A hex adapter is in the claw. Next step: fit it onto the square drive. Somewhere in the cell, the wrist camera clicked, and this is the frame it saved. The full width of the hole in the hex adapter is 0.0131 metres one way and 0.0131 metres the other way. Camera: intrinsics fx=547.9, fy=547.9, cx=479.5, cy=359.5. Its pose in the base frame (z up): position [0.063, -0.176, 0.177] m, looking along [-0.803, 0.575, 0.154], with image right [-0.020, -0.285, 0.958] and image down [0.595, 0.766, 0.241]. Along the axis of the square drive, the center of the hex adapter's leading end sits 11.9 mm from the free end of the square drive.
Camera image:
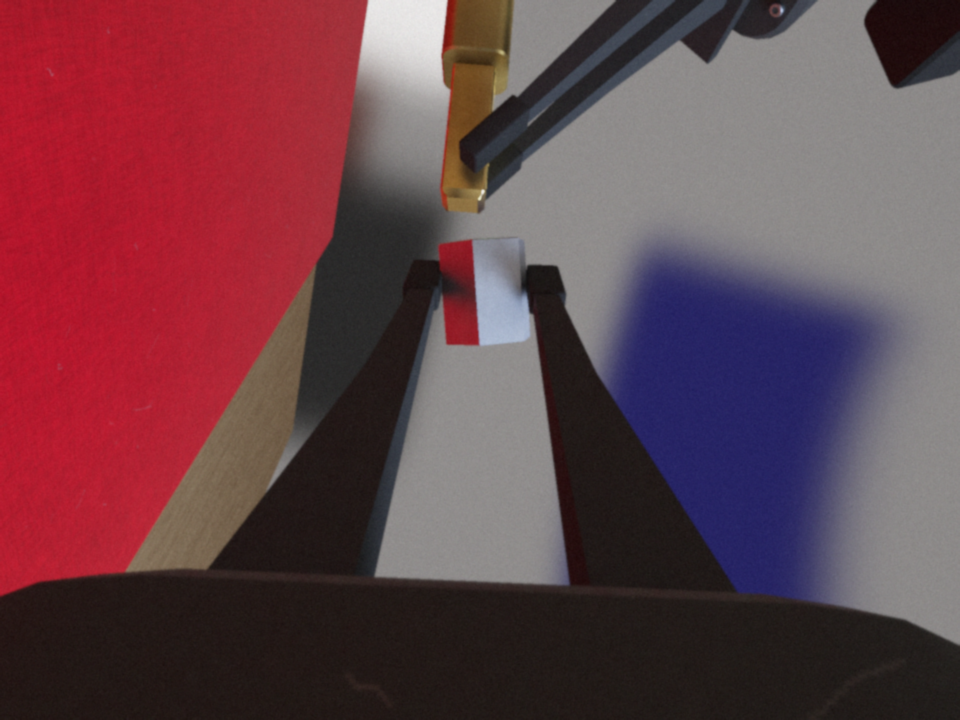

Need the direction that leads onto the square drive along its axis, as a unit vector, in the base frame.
[-0.73, -0.67, -0.13]
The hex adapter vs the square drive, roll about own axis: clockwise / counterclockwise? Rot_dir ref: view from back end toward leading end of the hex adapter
Counterclockwise
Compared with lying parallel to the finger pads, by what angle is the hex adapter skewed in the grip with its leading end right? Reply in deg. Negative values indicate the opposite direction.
-6
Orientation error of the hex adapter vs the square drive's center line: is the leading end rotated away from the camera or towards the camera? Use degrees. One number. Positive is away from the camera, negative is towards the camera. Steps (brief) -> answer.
If it were straight, the hex adapter would be seen about 68° from end-on
It's seen about 86° from end-on
Its back end leans 86 - 68 = 18° away from the camera, so its leading end points towards the camera
So: -18
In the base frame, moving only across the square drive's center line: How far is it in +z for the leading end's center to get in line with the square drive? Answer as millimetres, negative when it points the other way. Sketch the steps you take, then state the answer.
Move right ≈ -6.6 mm, along [0.00, -0.19, 0.98]
Move away from the camera ≈ 3.2 mm, along [-0.69, 0.71, 0.14]
z: -6.6 × 0.98 + 3.2 × 0.14 = -6.0 mm
So: -6.0
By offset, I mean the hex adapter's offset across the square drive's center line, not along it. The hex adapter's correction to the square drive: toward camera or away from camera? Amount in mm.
Away from camera, 3.2 mm.
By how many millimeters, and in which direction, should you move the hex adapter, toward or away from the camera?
3.2 mm away from the camera
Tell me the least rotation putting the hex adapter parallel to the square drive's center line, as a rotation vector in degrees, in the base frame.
[-7, 10, -16]
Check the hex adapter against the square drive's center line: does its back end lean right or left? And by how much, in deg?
Right, 10°
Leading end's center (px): (482, 241)
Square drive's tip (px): (462, 205)
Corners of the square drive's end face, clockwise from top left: (443, 195), (480, 198), (480, 214), (445, 211)
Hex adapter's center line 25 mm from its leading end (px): (488, 330)
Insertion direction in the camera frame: [0.08, -0.98, 0.18]
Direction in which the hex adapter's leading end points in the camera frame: [-0.07, -0.99, -0.14]
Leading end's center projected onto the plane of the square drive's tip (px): (485, 202)
